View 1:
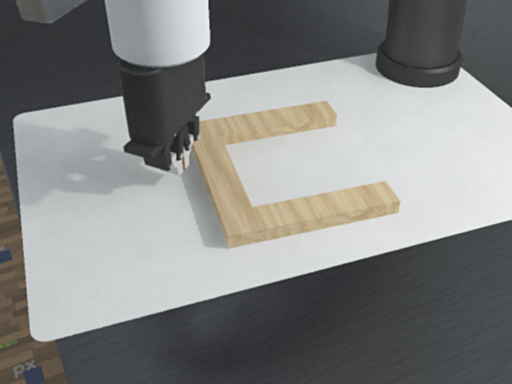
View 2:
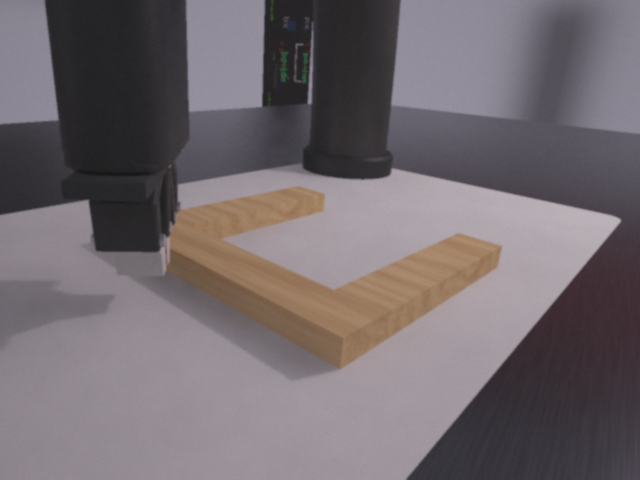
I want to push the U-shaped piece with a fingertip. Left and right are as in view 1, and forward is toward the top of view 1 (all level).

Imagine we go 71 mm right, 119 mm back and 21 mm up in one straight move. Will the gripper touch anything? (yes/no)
no
